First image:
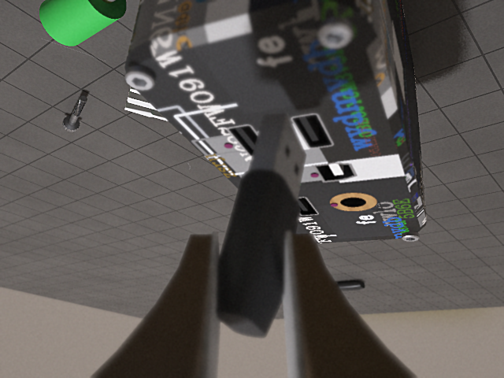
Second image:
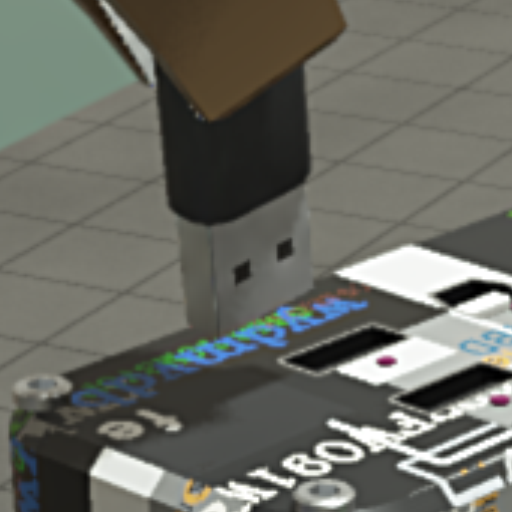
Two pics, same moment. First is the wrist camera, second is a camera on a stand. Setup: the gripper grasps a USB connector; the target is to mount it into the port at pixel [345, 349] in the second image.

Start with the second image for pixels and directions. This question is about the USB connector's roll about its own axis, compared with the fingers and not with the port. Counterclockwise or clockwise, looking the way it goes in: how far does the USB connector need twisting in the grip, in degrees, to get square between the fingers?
clockwise, 21.3 degrees
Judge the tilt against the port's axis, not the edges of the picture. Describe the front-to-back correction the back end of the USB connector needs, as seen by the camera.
Leaning away from the camera
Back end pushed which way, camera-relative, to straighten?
Away from the camera.
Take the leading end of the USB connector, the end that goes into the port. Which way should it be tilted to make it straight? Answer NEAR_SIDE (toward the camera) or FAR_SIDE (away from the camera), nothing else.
NEAR_SIDE
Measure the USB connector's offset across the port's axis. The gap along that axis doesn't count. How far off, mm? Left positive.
9 mm
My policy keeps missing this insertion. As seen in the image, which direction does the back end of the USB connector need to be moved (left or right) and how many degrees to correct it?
Right, 2.5 degrees
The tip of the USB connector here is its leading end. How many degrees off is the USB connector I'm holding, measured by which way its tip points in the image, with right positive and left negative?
2.5°
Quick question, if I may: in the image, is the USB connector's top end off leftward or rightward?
It is off 2.5° leftward.
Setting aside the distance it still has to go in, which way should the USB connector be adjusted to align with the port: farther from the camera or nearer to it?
Farther
